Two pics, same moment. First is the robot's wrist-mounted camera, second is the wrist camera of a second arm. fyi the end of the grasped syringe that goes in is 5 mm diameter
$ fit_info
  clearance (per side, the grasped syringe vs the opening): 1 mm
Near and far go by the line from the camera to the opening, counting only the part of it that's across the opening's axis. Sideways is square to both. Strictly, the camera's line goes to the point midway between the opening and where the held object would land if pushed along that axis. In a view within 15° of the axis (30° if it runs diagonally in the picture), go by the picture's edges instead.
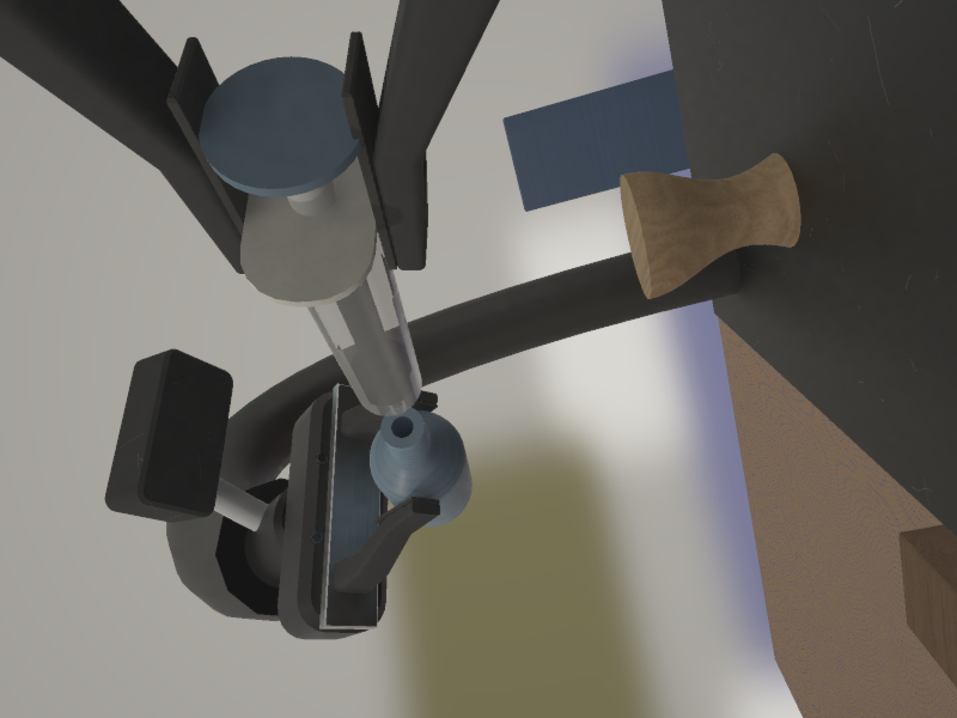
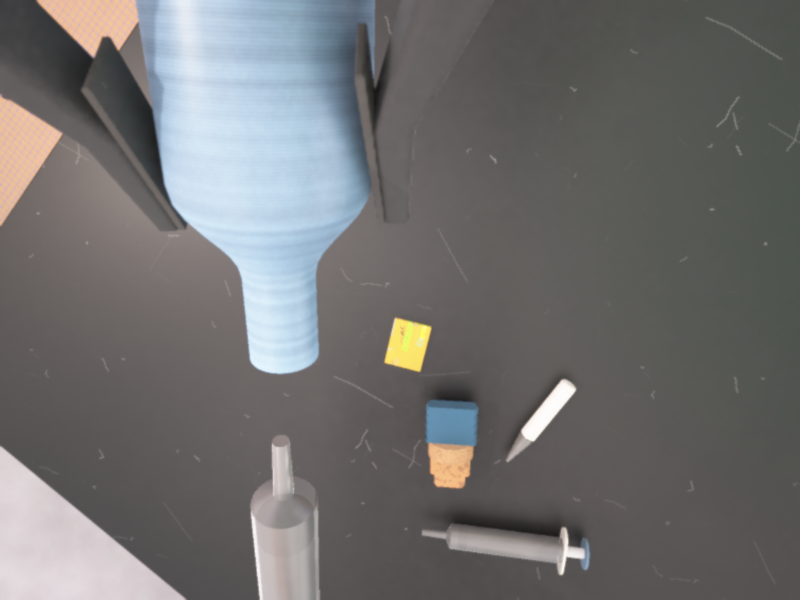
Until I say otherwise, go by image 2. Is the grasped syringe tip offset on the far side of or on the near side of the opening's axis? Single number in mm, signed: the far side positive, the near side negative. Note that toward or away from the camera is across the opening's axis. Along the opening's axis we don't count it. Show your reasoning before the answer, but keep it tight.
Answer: Image 2: tip at [280, 440], opening at [284, 353]
Image 1: tip at [398, 409], opening at [402, 427]
Let g be the gap along the axis, d the offset away from image 2's camera, and s the offset to the right in image 2
s ≈ -2.3 mm
In image 2 it looks 19.9 mm out along the axis: 0.84 g - 0.54 d - 0.01 s = 19.9
In image 1 it looks 1.3 mm across the axis (right is positive): 0.77 d + 0.64 s = 1.3
Solving: g = 26.0 mm, d = 3.6 mm
Answer: 3.6

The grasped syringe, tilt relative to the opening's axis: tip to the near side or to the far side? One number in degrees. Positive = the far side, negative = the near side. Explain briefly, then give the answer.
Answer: Tip at [280, 440]
50 mm back along its center line: [288, 576]
If it were straight, that would be at [292, 582]
The difference has a component of 6.1 px to the far side
At about 3.25 px/mm, that's 6.1 / 3.25 = 1.9 mm
Its back end leans asin(1.9 / 50) = 2° that way, so its tip points to the near side
Answer: -2

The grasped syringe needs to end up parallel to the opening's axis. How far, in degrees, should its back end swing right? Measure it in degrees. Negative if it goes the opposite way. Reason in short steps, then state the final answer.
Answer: Tip at [280, 440]
50 mm back along its center line: [288, 576]
If it were straight, that would be at [292, 582]
The difference has a component of 2.9 px left
At about 3.77 px/mm, that's 2.9 / 3.77 = 0.8 mm
Its back end leans asin(0.8 / 50) = 1° that way, so its tip points right
Answer: 1
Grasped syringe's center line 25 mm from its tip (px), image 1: [386, 377]
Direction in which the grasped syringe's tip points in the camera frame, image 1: [0.01, 0.37, 0.93]
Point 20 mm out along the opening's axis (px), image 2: [290, 429]
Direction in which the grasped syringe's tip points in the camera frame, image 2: [0.06, -0.87, -0.49]
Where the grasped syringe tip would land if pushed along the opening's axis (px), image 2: [272, 345]
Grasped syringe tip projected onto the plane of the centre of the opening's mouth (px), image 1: [411, 436]
